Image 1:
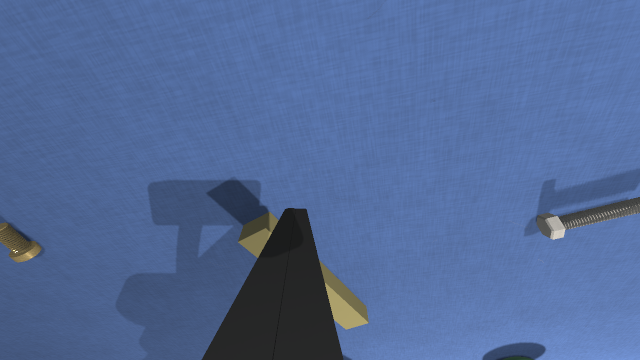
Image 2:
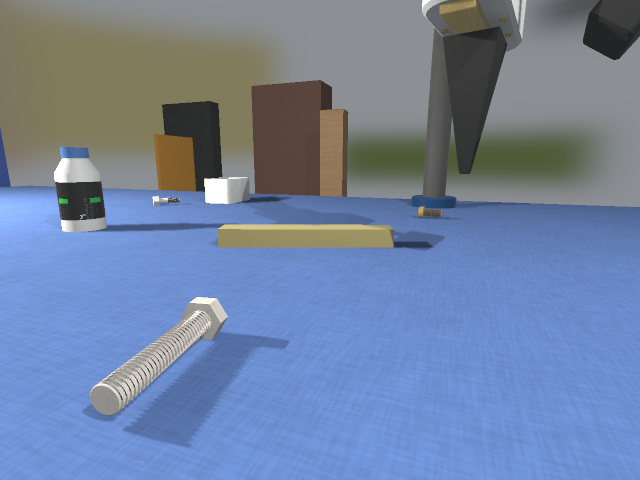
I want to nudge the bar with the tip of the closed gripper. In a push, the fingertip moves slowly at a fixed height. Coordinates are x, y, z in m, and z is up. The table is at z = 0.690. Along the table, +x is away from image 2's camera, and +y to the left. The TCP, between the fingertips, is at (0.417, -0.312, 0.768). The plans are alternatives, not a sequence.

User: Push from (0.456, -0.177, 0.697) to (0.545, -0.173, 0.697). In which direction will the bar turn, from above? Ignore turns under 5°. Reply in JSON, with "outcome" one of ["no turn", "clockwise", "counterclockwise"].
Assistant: {"outcome": "clockwise"}

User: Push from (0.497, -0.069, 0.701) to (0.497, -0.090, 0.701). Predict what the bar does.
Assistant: It slides along with almost no turn.

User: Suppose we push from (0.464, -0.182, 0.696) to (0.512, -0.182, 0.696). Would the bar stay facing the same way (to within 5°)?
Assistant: No

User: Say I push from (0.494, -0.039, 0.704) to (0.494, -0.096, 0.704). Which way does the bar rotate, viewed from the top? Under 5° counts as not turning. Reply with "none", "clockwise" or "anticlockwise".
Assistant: none

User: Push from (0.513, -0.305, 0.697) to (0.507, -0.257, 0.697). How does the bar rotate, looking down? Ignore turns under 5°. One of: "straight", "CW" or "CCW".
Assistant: straight

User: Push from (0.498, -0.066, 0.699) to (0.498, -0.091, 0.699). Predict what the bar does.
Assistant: It slides along with almost no turn.
